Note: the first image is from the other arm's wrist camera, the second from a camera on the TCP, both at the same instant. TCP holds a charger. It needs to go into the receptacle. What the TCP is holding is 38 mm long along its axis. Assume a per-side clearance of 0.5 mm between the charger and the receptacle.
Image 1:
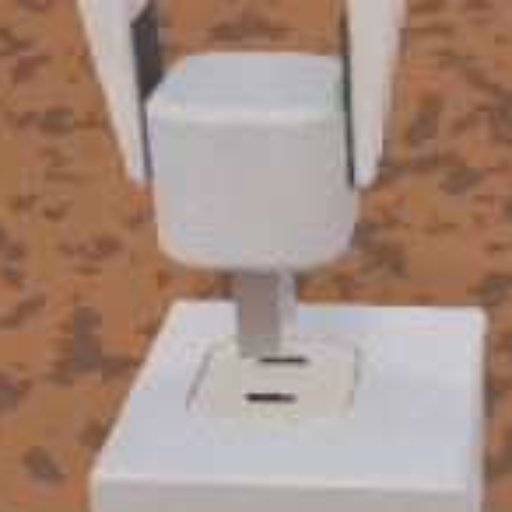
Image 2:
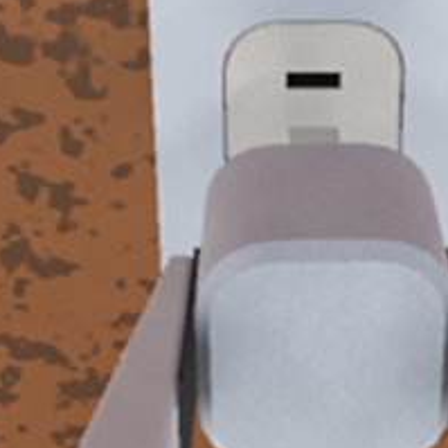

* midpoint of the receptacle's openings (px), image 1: (276, 378)
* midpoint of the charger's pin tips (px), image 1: (268, 339)
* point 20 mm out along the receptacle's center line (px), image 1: (269, 255)
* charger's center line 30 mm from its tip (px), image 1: (255, 140)
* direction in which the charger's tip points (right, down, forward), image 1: [-0.01, 0.84, 0.54]
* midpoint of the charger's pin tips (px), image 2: (312, 174)
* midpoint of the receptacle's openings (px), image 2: (313, 122)
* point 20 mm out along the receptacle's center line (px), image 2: (319, 201)
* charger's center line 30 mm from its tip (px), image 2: (323, 317)
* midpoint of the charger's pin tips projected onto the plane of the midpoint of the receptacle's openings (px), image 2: (310, 144)
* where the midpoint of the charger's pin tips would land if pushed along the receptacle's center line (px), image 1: (271, 388)

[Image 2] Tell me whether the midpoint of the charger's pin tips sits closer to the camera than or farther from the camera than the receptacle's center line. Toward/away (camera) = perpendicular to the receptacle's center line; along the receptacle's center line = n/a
farther

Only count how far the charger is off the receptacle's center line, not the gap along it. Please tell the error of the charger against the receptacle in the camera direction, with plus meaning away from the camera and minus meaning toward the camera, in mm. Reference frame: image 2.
+3.2 mm

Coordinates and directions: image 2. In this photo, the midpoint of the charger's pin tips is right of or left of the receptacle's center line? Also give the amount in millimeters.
left, 0.6 mm

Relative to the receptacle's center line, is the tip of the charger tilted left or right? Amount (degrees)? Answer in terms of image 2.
0.0 degrees

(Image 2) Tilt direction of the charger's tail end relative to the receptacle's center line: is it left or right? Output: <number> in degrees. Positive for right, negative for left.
0.0

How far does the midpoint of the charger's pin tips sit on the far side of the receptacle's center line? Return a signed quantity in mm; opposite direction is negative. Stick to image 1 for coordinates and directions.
-3.1

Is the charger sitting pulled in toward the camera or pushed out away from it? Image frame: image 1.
Pulled in toward the camera, 3.1 mm.
